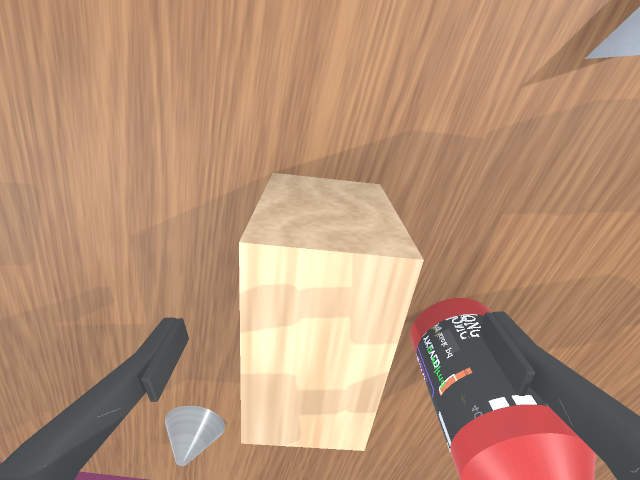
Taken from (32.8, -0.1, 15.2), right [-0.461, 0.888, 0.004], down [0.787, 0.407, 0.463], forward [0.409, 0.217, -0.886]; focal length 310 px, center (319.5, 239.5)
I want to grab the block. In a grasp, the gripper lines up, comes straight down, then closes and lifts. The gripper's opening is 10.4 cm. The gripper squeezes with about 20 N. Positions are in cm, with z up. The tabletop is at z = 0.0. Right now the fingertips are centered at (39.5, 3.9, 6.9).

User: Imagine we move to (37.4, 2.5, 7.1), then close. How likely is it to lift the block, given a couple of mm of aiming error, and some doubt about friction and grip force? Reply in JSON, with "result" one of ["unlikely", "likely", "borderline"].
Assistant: {"result": "borderline"}

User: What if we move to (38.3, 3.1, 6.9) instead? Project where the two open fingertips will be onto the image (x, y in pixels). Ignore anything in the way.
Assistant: (175, 296) and (488, 290)

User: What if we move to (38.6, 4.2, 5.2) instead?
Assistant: (216, 287) and (481, 282)

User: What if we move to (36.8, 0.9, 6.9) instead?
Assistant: (112, 234) and (462, 227)

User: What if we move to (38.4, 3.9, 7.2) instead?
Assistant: (192, 313) and (506, 308)
